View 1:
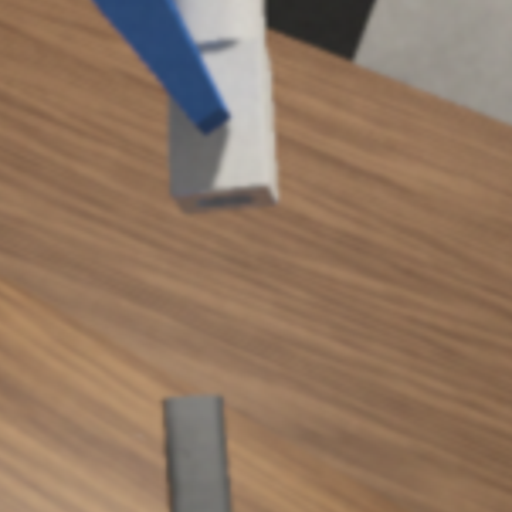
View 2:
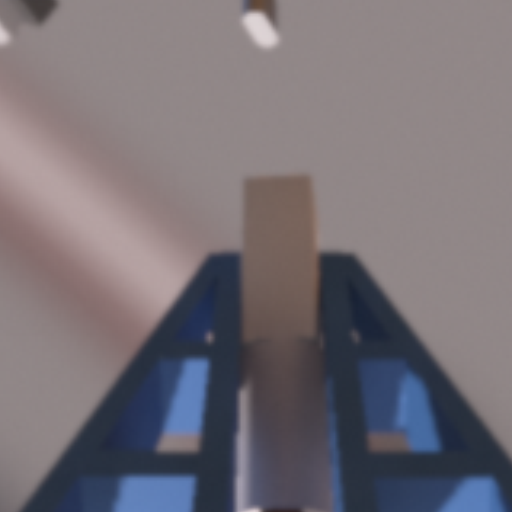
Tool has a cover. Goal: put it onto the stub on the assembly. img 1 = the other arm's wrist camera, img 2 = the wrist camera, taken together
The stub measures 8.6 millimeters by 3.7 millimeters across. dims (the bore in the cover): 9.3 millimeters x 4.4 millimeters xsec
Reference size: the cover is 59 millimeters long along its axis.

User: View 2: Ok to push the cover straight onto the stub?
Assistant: No. Swing the cover's back end 3° toward the viewer, pivoting on its leading end. Roll it 19° anticlockwise, as seen from its back end. Move the cover 2.2 mm to the left and 6.6 mm toward the viewer. Then push it straight on.
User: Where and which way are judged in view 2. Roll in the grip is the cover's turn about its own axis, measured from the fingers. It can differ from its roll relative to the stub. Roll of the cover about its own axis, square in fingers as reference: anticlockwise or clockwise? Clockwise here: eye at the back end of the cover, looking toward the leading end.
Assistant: anticlockwise
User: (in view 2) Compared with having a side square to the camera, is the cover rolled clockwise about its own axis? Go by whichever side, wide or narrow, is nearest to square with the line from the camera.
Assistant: no
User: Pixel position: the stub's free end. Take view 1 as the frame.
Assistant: (192, 398)
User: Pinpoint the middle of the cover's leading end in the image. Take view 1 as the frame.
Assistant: (224, 201)
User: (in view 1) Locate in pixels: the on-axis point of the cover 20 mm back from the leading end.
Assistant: (219, 79)
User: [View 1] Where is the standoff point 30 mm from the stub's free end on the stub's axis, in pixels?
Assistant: (177, 199)
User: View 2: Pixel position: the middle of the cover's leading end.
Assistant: (282, 202)
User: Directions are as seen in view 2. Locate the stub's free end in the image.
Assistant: (260, 29)
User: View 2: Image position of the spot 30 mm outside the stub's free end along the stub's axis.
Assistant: (265, 180)
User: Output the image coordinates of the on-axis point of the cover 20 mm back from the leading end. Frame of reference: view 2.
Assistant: (283, 335)
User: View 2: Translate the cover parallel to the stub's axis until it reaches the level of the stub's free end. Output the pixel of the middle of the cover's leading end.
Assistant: (275, 56)
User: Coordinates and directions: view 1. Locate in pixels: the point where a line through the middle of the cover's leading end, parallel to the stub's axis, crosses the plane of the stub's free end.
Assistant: (242, 394)
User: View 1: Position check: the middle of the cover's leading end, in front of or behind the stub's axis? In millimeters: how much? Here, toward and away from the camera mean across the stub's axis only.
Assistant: behind, 0.4 mm
